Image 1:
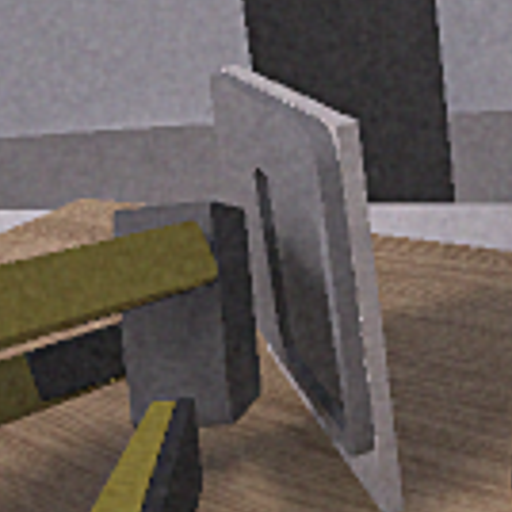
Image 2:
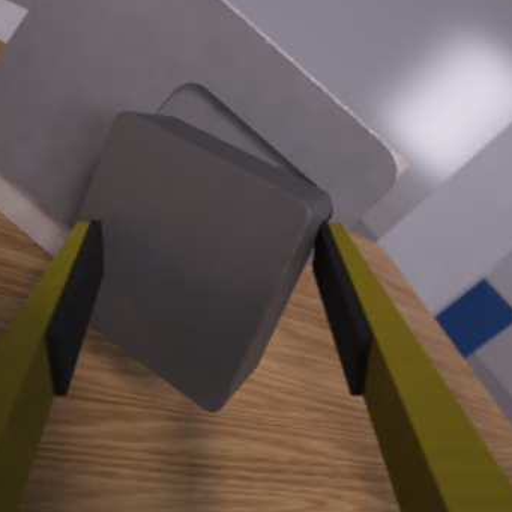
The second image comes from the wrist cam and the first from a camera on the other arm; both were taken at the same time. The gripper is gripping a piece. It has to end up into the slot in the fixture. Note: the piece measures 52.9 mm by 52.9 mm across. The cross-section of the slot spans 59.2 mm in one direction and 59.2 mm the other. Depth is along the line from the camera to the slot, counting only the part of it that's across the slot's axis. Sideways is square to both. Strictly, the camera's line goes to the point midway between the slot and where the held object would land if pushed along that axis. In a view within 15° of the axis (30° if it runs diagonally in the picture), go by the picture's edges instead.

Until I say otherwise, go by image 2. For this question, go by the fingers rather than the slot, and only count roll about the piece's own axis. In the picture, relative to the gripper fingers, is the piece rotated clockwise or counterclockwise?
It's rotated clockwise.

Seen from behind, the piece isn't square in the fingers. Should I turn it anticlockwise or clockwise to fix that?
anticlockwise

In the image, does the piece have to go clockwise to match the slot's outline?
Yes.

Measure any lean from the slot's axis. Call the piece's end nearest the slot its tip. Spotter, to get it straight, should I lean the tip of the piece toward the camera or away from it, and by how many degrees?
Toward the camera, 8°

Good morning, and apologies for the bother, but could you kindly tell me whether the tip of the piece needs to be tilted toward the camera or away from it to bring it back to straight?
Toward

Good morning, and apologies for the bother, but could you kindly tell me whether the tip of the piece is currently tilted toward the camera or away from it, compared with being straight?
Away

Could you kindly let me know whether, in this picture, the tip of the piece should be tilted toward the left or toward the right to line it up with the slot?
The tip should be tilted toward the left.

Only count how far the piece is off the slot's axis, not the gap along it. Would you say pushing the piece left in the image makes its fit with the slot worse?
No

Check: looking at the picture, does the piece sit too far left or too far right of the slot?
Too far right
